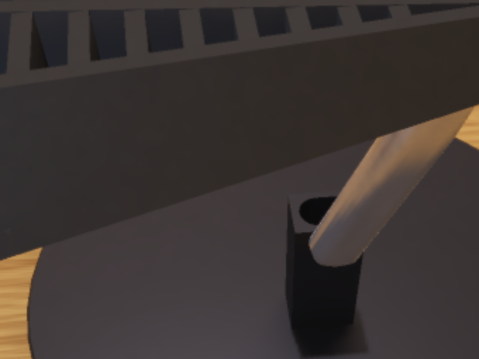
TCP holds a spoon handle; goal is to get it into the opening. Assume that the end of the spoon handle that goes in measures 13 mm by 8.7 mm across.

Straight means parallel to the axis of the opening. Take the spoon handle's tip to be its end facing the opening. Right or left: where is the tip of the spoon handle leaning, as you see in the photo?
left
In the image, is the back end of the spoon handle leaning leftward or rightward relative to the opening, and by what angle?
Rightward, 20°
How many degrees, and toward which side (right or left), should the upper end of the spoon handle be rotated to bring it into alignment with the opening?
20° to the left
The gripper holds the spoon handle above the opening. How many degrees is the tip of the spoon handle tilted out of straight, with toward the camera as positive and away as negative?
-7°
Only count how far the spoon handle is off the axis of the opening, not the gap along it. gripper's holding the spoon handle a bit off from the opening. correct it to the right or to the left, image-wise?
to the left
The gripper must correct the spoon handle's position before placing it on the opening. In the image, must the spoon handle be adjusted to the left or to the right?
To the left
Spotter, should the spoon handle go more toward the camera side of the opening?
No
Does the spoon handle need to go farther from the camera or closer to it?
Farther from the camera, by 18 mm.
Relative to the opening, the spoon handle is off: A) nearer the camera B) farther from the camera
A
